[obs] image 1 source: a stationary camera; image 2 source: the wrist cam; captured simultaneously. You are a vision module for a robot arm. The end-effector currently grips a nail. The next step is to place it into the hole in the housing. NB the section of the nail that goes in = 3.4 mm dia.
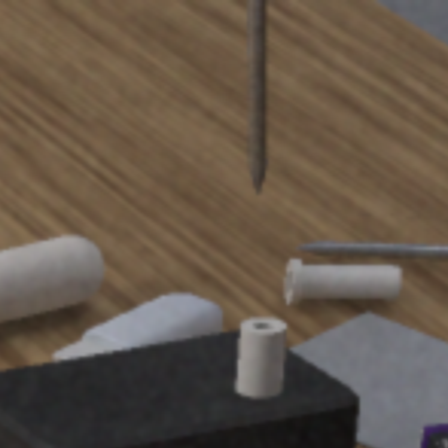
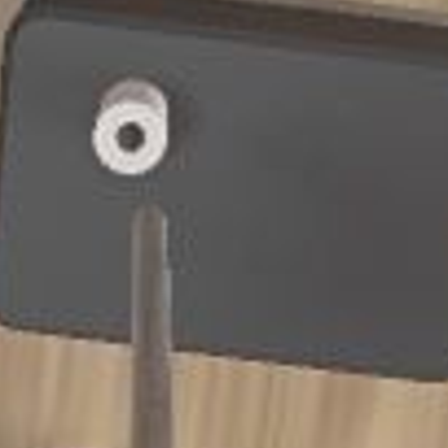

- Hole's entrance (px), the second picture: [130, 138]
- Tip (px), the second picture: [149, 204]
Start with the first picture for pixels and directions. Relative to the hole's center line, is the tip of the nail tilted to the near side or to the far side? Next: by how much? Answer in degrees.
Near side, 3°
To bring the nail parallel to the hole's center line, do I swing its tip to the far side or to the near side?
Far side
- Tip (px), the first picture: [258, 194]
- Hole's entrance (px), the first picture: [263, 325]
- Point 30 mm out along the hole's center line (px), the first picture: [275, 172]
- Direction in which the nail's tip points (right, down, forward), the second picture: [0.03, -0.53, 0.85]
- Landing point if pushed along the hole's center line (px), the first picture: [248, 326]
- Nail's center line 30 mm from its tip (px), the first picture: [257, 32]
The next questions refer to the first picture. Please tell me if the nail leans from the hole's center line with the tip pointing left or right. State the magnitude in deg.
Right, 4°
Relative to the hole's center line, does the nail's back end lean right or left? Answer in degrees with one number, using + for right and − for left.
-4
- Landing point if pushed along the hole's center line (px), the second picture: [153, 146]
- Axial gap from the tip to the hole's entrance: 2.6 cm
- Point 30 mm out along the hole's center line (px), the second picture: [121, 204]
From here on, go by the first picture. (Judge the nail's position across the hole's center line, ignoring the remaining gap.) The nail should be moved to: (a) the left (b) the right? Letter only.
b
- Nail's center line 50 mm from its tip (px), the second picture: [151, 432]
